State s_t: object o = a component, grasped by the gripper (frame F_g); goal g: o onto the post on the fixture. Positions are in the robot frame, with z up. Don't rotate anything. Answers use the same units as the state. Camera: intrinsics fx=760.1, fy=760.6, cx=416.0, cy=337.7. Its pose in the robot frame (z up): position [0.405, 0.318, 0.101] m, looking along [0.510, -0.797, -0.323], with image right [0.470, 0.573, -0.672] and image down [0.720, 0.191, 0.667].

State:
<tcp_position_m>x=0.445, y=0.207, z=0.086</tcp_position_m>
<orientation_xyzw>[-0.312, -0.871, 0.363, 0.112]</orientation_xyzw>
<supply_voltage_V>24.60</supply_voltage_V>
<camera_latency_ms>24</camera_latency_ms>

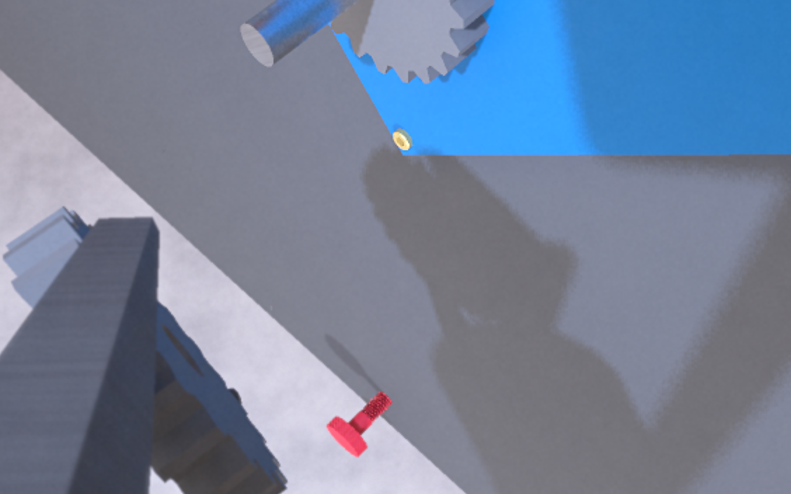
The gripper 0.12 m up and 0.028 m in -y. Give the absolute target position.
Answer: x=0.445, y=0.179, z=0.206
